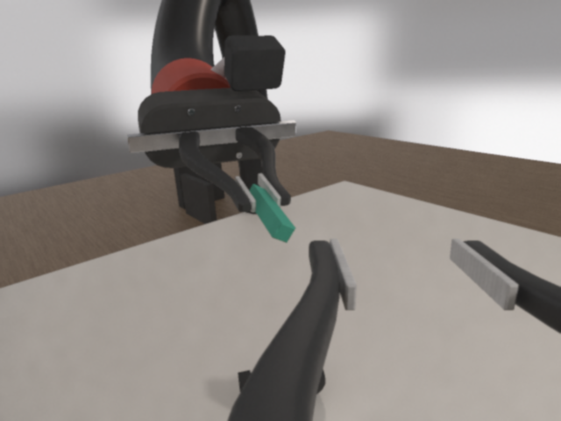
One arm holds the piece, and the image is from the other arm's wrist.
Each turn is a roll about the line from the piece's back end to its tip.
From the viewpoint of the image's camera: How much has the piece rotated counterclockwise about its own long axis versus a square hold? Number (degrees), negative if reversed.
-30.7
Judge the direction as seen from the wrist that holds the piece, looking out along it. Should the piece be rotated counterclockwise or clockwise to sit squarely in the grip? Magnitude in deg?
clockwise, 30.7 deg
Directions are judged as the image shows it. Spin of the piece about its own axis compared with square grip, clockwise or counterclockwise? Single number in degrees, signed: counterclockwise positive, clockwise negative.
-30.7
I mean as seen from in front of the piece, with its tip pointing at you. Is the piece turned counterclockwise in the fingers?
no
